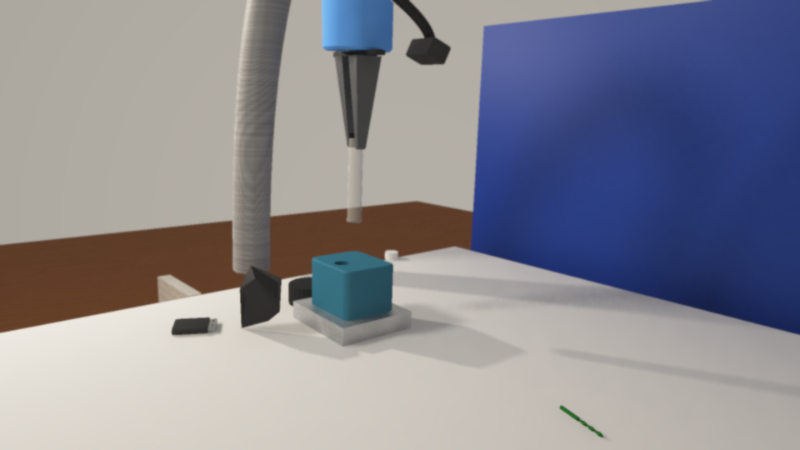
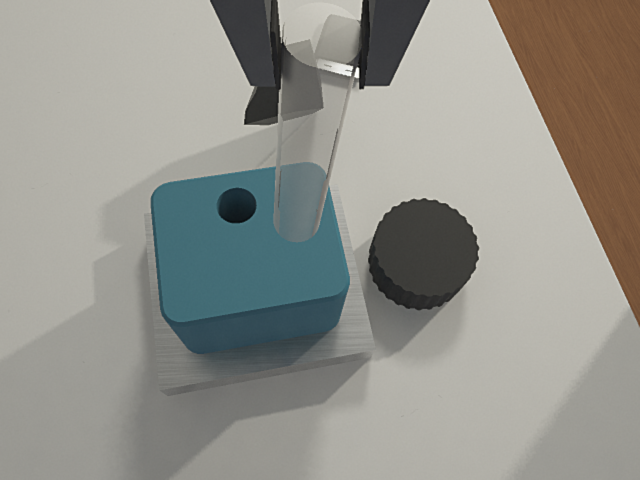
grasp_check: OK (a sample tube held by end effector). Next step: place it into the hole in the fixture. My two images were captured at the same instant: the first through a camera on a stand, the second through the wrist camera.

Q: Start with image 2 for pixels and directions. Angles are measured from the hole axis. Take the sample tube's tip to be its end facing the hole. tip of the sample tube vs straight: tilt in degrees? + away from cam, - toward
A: +2°
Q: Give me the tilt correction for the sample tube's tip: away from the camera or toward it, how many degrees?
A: Toward the camera, 2°
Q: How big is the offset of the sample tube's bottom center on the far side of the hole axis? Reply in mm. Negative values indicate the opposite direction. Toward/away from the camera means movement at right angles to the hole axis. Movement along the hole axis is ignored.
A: -31.4
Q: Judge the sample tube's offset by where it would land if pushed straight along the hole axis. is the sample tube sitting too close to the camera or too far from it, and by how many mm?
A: too close to the camera, 31.4 mm
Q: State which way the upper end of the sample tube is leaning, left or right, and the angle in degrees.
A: Right, 3 degrees
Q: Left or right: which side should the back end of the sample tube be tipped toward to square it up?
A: Left
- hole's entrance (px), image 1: [341, 263]
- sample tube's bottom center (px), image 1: [354, 222]
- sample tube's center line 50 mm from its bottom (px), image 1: [355, 182]
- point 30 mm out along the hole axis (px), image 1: [342, 238]
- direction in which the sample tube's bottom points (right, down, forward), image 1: [-0.04, 0.99, 0.13]
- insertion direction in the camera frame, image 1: [-0.03, 0.98, 0.19]
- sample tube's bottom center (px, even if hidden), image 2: [296, 221]
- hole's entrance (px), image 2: [236, 205]
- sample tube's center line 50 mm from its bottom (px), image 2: [305, 157]
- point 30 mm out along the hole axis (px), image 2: [230, 174]
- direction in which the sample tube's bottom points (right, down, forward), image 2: [-0.09, 0.36, 0.93]
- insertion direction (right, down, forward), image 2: [-0.04, 0.39, 0.92]
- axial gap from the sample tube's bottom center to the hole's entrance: 43.8 mm
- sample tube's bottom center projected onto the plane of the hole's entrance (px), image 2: [295, 261]
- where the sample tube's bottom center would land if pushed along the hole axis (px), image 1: [353, 255]
